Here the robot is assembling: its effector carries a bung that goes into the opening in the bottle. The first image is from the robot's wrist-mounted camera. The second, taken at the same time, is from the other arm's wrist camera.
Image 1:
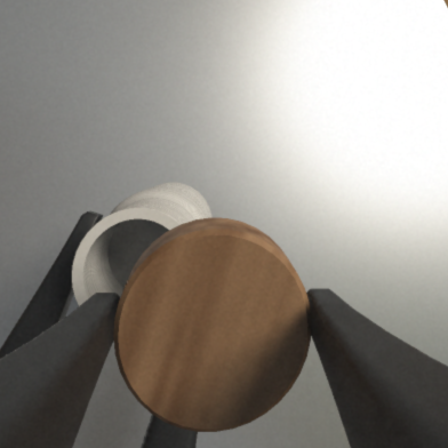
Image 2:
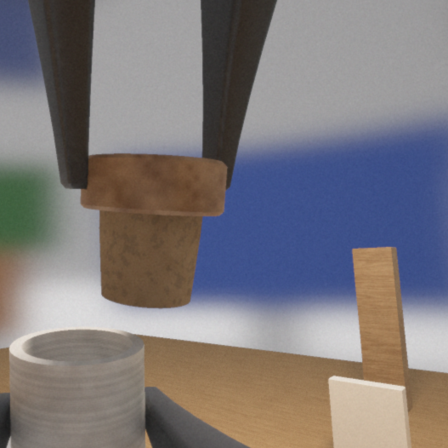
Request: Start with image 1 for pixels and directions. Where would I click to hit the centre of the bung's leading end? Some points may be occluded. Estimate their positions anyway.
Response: [209, 275]
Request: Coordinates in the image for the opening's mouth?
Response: [135, 272]
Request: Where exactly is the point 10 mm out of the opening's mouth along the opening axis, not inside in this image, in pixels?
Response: [130, 279]
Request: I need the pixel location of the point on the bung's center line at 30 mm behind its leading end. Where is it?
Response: [213, 318]
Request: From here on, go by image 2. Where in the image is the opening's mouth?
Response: [77, 343]
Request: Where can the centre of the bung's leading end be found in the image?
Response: [145, 296]
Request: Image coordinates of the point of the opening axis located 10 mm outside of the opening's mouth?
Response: [76, 303]
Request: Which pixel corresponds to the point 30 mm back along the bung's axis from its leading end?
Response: [152, 186]
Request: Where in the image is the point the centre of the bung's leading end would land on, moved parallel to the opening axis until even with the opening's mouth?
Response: [145, 333]
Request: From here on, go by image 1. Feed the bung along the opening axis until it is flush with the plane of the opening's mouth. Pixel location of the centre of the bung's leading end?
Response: [210, 267]
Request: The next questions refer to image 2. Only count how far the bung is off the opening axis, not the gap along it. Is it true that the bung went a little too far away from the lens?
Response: Yes
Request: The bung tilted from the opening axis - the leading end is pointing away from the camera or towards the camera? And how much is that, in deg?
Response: away, 4°
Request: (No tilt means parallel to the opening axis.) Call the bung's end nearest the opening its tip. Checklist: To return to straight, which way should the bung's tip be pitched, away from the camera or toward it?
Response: The tip should be pitched 4° toward the camera.
